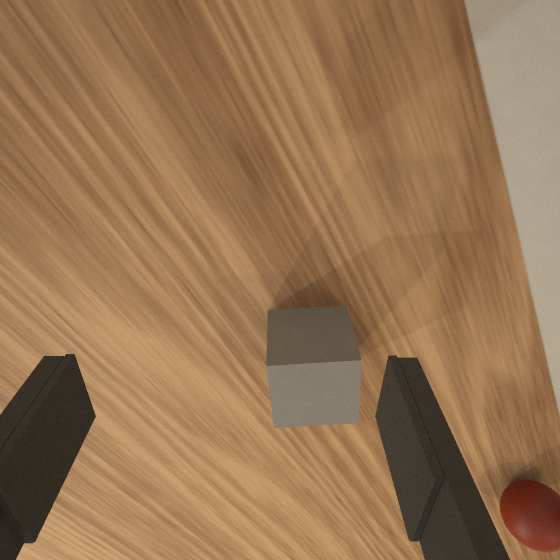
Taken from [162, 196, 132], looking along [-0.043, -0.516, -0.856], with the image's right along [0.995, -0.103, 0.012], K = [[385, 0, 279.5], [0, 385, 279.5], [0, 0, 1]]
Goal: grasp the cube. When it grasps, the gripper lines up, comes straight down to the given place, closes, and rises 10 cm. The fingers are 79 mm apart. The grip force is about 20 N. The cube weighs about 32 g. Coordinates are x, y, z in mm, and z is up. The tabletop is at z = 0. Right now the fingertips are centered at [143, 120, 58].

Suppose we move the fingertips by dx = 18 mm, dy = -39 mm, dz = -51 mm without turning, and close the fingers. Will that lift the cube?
Yes.

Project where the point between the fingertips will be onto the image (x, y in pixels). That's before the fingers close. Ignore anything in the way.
[301, 357]

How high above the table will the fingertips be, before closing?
7 mm

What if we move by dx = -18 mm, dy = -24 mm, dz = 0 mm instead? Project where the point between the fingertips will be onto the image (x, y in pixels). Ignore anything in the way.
[190, 447]

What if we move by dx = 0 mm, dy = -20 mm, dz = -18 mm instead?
[249, 387]
